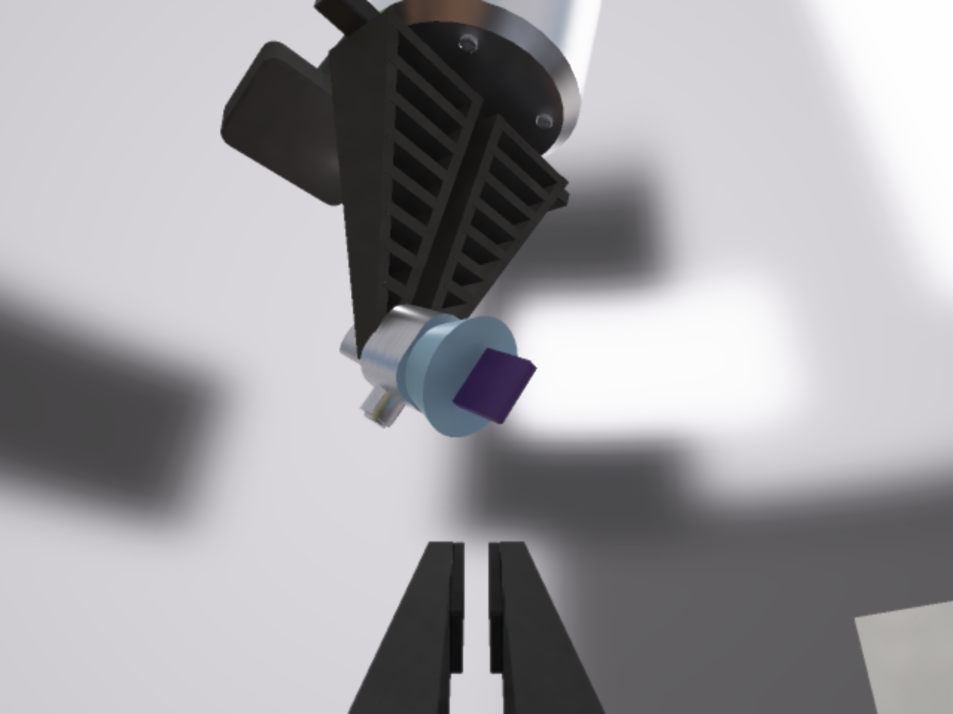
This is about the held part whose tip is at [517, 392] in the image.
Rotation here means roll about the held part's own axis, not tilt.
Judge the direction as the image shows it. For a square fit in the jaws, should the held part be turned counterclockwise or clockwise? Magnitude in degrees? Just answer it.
Counterclockwise, 10.6 degrees
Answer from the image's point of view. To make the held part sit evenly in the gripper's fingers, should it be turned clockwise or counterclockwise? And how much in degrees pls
Counterclockwise, 10.6 degrees
